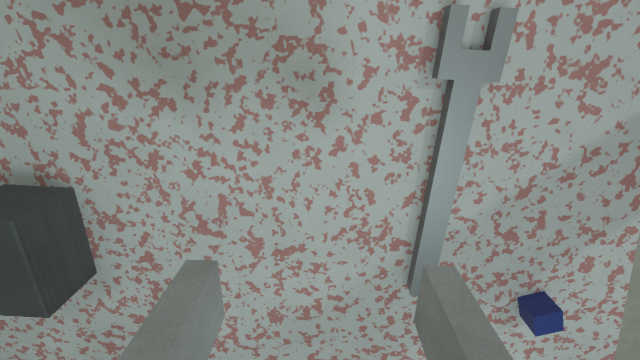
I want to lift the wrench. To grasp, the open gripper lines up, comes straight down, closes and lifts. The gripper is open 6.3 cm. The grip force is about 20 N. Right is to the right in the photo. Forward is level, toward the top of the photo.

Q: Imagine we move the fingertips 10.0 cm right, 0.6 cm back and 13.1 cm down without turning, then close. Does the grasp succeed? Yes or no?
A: Yes

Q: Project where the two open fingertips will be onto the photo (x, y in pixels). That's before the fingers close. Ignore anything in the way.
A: (417, 169) and (504, 171)
